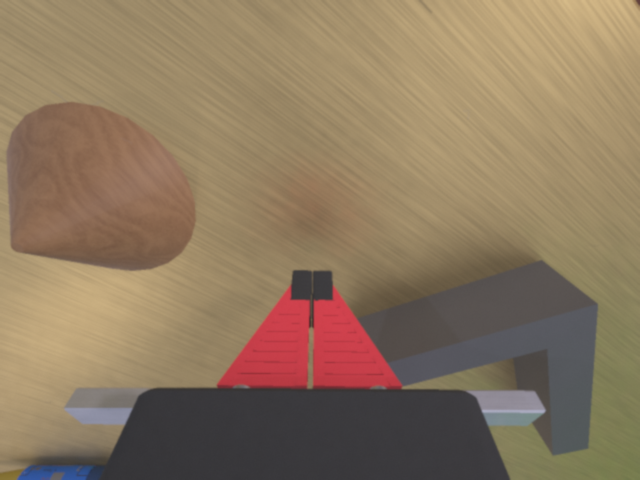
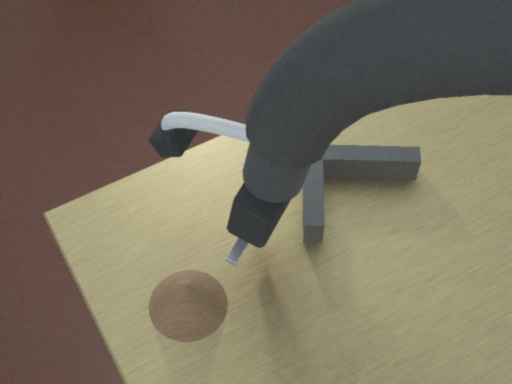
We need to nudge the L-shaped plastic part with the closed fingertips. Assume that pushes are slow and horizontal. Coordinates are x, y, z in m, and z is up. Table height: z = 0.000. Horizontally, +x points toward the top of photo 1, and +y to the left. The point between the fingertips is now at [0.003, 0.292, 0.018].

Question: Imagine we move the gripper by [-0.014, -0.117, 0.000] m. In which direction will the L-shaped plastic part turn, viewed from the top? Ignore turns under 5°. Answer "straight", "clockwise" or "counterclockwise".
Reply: clockwise

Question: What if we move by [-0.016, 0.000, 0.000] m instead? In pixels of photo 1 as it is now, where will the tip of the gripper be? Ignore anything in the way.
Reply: [312, 303]

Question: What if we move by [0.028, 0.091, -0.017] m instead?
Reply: [102, 200]

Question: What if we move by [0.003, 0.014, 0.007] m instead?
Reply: [276, 280]

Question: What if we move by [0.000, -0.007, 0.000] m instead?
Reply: [328, 275]
